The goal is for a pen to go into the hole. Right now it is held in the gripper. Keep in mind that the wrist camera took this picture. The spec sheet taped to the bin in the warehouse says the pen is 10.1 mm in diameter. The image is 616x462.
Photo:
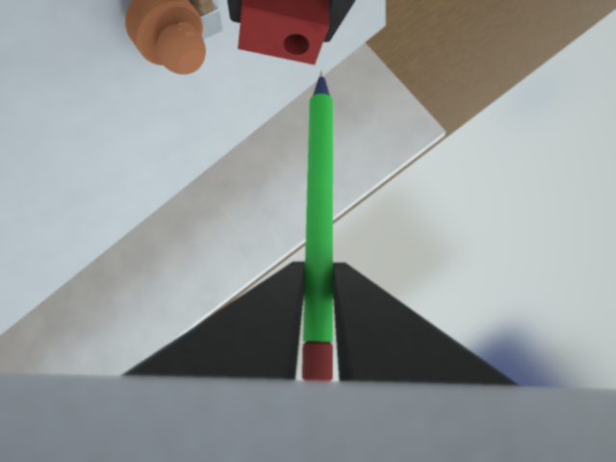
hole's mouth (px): (296, 44)
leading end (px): (321, 71)
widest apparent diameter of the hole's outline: 26 px
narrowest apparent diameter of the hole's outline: 21 px
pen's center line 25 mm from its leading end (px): (320, 120)
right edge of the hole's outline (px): (309, 45)
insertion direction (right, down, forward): [0.02, -0.94, 0.33]
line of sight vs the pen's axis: 48°
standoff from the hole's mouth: 14.1 mm
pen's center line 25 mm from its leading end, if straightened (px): (320, 120)
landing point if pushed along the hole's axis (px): (322, 46)
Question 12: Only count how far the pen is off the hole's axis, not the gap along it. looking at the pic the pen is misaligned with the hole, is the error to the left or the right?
to the right
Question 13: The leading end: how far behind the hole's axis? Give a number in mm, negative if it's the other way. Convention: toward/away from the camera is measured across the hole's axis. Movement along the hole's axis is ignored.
0.2
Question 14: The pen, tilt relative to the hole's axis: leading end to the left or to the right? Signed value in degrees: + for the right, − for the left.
0
